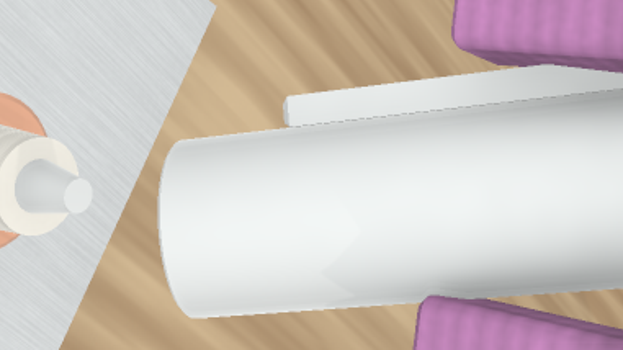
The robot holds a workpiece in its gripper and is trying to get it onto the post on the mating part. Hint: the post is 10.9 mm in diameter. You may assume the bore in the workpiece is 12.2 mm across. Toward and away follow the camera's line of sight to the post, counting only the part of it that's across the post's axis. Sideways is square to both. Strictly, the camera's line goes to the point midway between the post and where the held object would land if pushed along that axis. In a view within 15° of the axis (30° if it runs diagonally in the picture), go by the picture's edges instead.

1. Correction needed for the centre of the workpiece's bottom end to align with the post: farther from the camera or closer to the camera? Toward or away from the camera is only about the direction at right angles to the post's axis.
farther
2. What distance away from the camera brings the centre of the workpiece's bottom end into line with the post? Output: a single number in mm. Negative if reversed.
2
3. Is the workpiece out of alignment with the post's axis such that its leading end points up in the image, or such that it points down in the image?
down
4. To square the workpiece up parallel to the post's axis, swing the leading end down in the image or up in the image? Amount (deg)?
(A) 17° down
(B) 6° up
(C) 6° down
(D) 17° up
D
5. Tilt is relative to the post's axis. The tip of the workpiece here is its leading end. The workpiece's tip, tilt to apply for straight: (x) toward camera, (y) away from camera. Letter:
y
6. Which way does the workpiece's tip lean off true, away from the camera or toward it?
Toward
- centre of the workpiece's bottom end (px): [186, 227]
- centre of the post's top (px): [78, 195]
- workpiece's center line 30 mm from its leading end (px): [567, 191]
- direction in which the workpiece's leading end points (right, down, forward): [-0.96, 0.16, 0.25]
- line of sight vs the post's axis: 35°
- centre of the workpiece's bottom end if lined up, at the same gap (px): [206, 227]
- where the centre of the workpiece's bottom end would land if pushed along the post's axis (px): [59, 195]
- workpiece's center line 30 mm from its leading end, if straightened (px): [504, 306]
